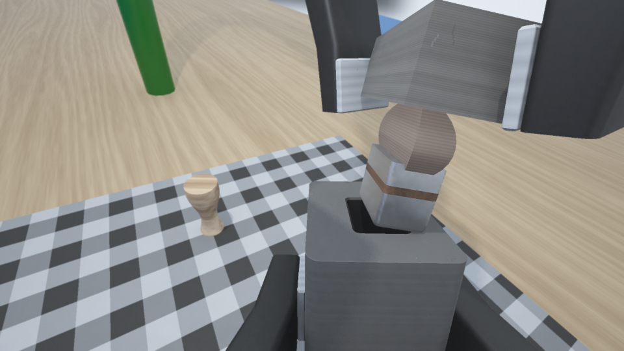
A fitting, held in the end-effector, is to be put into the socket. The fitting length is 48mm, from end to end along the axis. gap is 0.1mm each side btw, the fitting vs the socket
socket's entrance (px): (374, 213)
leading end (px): (388, 211)
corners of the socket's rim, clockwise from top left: (346, 197), (388, 198), (410, 232), (355, 232)
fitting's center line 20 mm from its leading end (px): (407, 146)
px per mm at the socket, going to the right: 3.4
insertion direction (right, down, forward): [-0.02, 0.95, 0.33]
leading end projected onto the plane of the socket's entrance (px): (387, 215)
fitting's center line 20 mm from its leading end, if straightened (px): (395, 145)
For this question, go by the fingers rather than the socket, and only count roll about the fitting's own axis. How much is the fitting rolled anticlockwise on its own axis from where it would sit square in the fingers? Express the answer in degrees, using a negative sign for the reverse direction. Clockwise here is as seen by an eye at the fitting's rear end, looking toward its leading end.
-29
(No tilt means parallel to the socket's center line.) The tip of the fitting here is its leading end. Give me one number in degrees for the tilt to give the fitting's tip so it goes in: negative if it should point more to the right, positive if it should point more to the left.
-9°
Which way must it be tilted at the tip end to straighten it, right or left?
right
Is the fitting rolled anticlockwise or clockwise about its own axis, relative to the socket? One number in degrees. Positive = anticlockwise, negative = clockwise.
2
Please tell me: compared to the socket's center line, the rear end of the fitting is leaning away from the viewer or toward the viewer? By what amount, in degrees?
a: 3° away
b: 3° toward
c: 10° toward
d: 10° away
a
